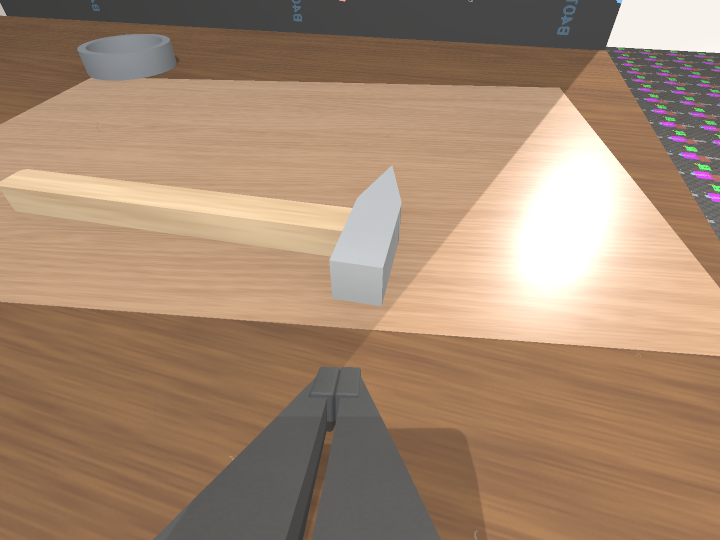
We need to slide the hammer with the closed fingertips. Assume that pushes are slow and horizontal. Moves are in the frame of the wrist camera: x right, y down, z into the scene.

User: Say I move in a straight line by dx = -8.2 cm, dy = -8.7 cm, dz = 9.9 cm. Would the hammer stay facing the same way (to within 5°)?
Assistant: No.

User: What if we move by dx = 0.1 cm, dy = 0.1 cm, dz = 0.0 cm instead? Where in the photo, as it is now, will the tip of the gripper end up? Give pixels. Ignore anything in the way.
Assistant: (342, 384)

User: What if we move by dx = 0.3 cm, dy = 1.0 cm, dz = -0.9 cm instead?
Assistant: (349, 425)

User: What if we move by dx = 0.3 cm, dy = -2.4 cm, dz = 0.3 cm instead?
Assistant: (350, 309)

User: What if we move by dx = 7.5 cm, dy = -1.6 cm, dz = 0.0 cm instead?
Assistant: (568, 333)

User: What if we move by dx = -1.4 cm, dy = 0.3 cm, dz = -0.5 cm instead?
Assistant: (293, 396)

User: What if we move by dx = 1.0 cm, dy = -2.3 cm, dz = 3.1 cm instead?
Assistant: (368, 306)
